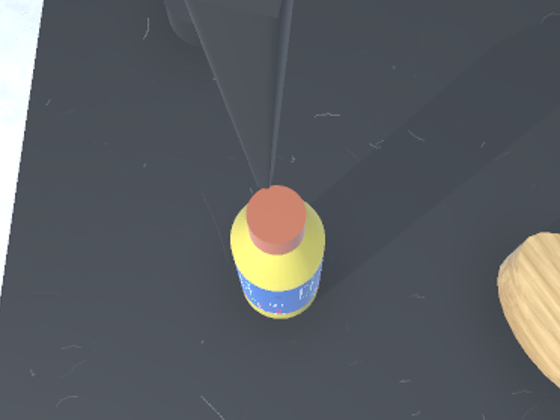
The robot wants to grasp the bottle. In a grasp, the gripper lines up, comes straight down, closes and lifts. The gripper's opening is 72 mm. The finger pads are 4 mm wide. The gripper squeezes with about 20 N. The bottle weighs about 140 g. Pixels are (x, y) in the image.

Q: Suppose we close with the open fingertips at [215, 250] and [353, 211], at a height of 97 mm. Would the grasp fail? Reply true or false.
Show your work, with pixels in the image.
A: Way in: clear.
The fingers overlap it by 27 mm from their tips.
Width at the pads: 35 mm
Once gripped, the pads press on it about 30° from head-on.
Weight: about 140 g
Center of mass: [278, 257], 0 mm horizontally from the middle of where it's gripped
The pads can hold that.
Answer: false
